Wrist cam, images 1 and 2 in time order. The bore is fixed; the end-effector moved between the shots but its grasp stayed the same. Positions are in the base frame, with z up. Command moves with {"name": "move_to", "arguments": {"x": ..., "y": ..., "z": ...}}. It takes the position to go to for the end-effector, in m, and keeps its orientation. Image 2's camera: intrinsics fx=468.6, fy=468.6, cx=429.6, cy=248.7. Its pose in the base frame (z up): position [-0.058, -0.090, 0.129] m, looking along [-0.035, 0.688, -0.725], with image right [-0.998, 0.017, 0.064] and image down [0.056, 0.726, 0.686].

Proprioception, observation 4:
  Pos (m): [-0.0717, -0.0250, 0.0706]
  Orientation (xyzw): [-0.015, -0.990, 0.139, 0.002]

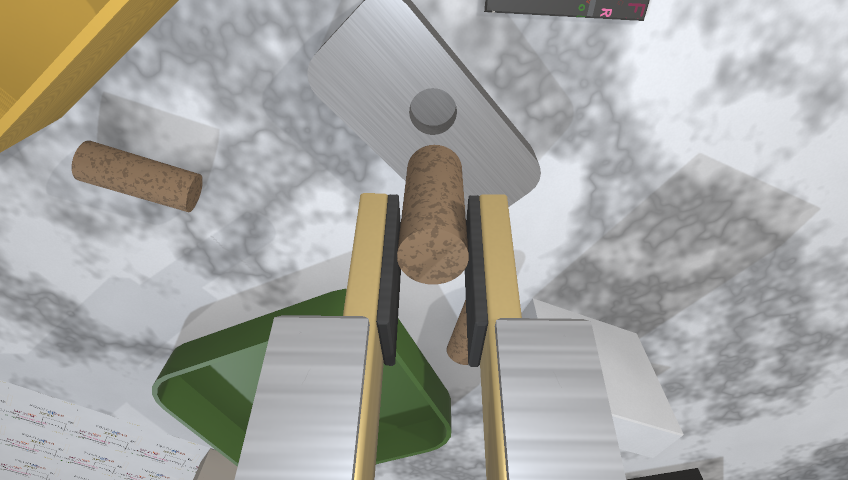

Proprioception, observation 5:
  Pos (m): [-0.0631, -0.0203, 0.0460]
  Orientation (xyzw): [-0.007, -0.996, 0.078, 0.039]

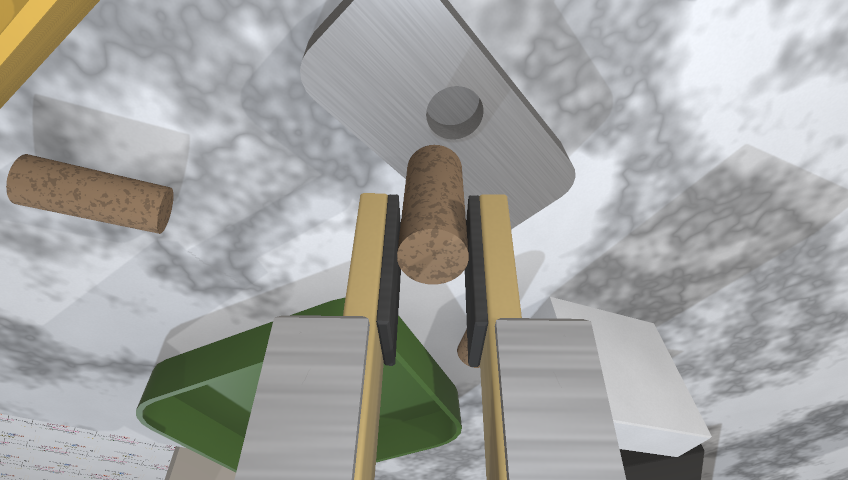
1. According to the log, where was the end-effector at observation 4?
[-0.0717, -0.0250, 0.0706]
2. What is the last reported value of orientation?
[-0.007, -0.996, 0.078, 0.039]
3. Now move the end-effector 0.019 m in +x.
{"name": "move_to", "arguments": {"x": -0.0441, "y": -0.0203, "z": 0.0460}}
